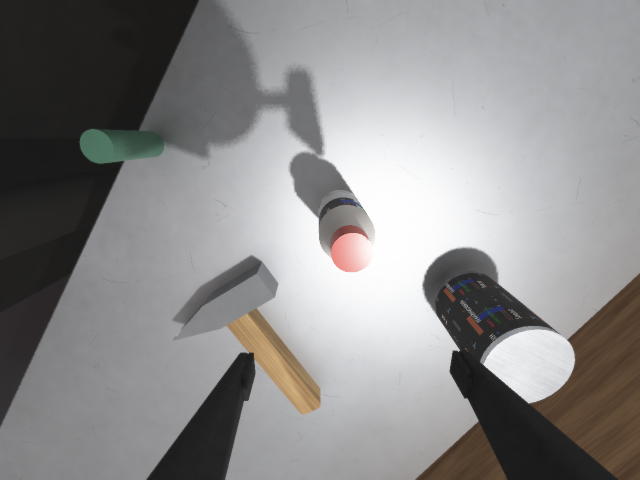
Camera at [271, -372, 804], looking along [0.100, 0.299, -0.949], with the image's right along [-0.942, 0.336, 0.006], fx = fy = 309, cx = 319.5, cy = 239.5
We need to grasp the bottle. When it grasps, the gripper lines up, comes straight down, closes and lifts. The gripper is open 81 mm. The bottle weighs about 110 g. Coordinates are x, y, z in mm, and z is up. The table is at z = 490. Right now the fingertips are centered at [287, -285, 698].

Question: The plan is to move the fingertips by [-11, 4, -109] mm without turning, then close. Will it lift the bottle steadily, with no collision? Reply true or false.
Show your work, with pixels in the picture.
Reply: Open fingertips: [299, 261] and [407, 260]
Their height above the table: 99 mm
Way in: clear.
The fingers overlap it by 24 mm from their tips.
They only catch its edge, so the first finger pushes it aside.
Answer: false
